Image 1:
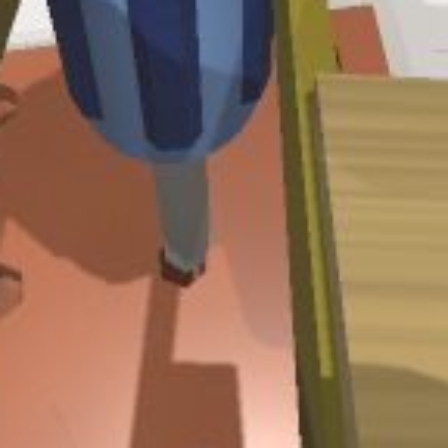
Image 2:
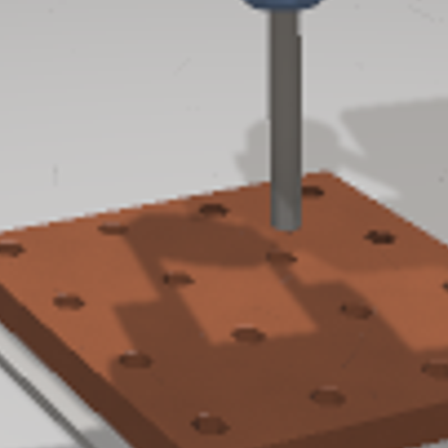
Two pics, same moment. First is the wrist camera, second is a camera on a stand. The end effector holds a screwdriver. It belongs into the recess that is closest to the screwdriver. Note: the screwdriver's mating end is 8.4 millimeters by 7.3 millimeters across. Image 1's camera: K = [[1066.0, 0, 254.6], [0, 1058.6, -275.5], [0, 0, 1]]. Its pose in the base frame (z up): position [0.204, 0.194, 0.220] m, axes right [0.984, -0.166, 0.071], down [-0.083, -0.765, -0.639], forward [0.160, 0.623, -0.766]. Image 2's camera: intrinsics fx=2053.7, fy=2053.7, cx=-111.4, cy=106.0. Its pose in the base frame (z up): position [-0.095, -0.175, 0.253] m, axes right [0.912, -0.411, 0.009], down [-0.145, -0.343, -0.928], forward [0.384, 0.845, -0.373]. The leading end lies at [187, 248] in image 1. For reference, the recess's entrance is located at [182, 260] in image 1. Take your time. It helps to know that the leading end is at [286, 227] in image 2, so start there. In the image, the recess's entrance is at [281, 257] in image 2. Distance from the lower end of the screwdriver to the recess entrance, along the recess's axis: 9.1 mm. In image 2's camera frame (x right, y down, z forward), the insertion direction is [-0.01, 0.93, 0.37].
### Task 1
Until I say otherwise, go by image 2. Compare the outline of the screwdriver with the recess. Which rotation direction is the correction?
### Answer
Counterclockwise

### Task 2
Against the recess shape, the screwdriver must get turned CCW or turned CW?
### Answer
CCW

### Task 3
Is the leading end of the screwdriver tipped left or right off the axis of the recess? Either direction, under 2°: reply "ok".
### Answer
Right

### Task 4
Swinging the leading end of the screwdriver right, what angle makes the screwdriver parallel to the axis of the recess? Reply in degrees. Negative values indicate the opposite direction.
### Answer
-5

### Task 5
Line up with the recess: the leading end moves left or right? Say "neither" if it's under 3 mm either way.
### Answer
neither

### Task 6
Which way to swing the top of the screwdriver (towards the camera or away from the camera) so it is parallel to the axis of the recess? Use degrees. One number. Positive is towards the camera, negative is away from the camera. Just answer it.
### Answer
3
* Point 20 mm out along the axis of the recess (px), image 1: [184, 230]
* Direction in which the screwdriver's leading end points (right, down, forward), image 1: [-0.01, 0.71, 0.71]
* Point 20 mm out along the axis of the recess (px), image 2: [287, 191]
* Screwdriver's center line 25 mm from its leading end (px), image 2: [285, 141]
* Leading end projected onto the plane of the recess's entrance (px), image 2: [283, 257]
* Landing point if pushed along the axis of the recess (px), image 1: [186, 261]
